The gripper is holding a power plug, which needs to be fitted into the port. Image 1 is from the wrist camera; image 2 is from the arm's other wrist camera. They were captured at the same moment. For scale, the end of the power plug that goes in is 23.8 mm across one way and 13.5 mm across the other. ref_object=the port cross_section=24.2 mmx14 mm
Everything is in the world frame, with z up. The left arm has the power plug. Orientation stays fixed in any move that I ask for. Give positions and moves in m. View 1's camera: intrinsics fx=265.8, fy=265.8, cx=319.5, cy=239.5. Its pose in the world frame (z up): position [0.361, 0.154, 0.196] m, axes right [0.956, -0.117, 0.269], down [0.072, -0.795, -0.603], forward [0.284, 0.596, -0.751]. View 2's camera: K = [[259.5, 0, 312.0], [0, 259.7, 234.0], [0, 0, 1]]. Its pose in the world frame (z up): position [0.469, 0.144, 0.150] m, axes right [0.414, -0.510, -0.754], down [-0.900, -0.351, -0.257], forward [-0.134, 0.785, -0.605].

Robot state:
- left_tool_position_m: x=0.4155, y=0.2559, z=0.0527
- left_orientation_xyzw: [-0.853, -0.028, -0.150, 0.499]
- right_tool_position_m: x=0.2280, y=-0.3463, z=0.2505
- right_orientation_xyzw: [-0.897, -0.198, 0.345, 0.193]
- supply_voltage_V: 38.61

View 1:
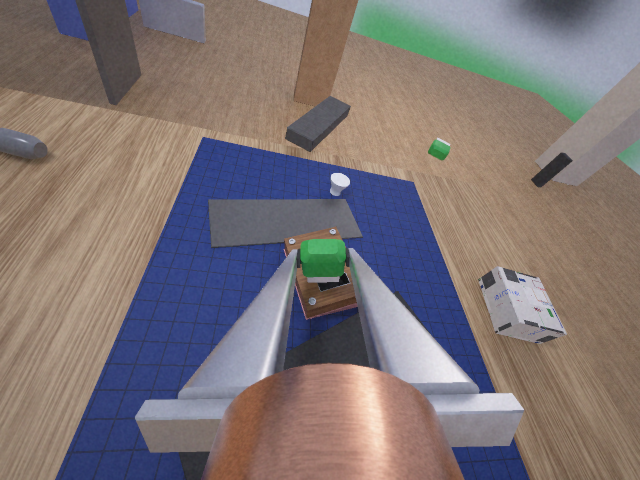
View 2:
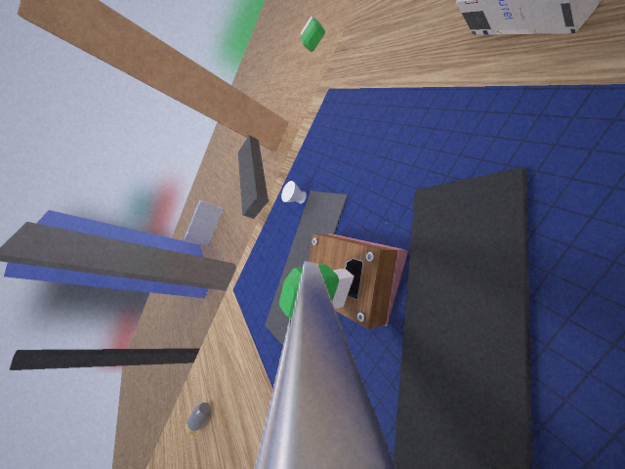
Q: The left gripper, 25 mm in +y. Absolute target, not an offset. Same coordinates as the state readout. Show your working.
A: Now at x=0.4155, y=0.2559, z=0.0527
Move by x=0.0000, y=0.0250, z=0.0000
x: 0.4155 + 0.0000 = 0.4155
y: 0.2559 + 0.0250 = 0.2809
z: 0.0527 + 0.0000 = 0.0527
=> x=0.4155, y=0.2809, z=0.0527

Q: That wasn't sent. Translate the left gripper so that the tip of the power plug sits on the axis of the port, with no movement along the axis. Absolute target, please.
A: x=0.4226, y=0.2529, z=0.0540
